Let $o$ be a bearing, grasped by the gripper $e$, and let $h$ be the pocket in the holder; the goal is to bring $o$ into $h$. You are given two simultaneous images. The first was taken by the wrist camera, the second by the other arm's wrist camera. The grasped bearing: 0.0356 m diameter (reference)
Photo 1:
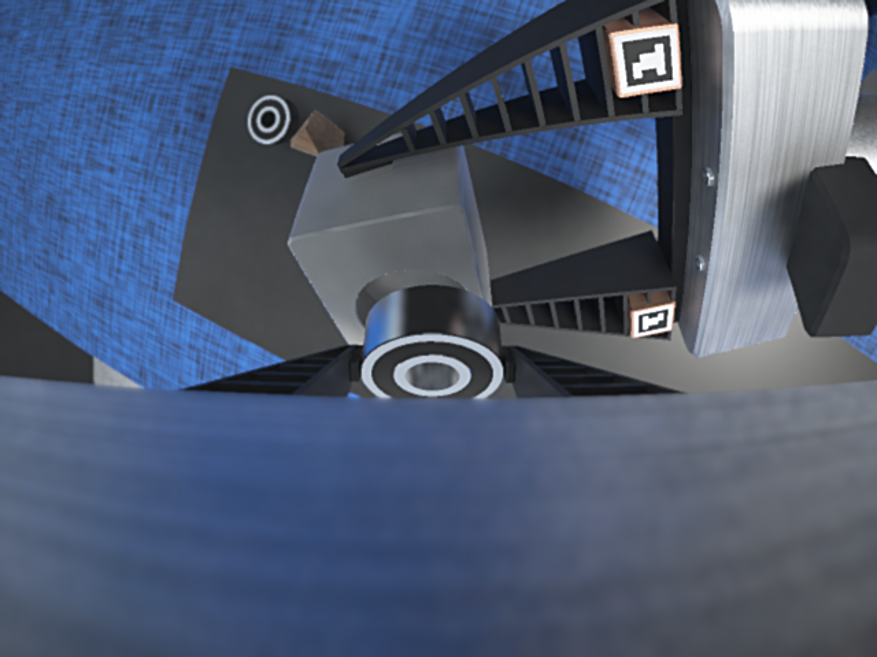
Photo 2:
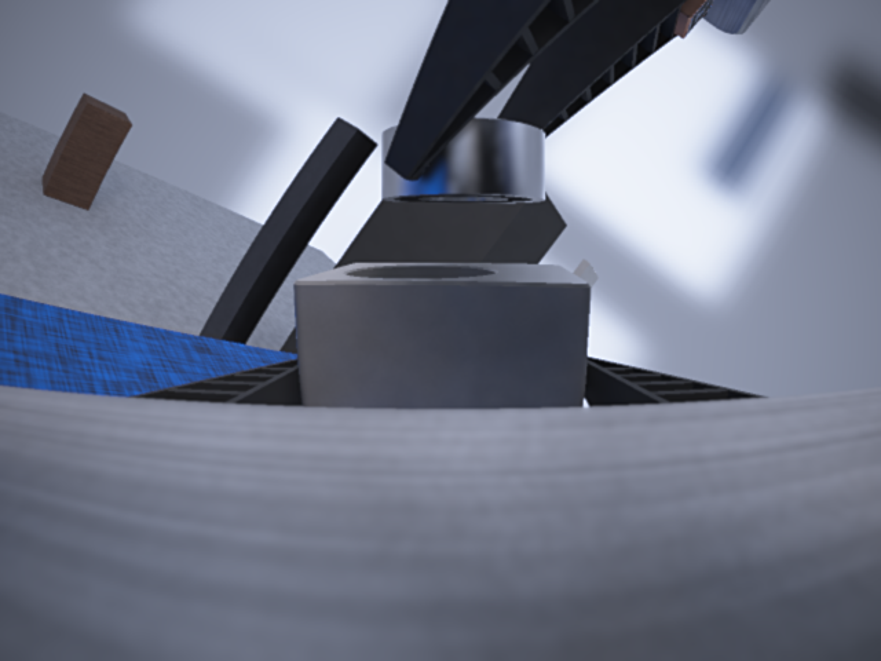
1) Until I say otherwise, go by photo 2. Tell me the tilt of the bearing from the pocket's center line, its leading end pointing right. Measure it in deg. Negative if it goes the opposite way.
0

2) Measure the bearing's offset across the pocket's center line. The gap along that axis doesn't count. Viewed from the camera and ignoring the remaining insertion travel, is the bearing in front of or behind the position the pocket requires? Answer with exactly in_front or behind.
in_front

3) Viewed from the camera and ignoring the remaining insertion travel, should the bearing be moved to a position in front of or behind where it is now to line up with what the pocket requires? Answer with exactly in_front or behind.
behind

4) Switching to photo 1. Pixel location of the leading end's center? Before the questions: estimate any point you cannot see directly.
[432, 330]

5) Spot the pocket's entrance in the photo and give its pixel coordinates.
[414, 312]

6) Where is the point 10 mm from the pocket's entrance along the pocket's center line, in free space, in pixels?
[413, 338]

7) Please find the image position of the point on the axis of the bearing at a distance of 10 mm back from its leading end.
[432, 361]

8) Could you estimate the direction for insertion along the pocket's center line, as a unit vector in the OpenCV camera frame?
[-0.01, -0.79, 0.61]

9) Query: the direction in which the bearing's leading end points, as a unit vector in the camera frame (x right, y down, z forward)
[-0.01, -0.79, 0.61]

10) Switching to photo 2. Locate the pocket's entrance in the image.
[420, 270]

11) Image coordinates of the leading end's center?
[463, 199]

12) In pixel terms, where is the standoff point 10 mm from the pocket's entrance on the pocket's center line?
[420, 229]

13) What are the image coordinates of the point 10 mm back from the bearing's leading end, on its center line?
[463, 154]

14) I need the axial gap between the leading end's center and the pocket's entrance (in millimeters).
17

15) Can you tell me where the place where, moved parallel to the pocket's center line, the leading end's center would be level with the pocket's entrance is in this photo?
[463, 274]

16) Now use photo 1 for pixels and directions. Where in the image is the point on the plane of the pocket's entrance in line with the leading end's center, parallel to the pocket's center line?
[433, 284]
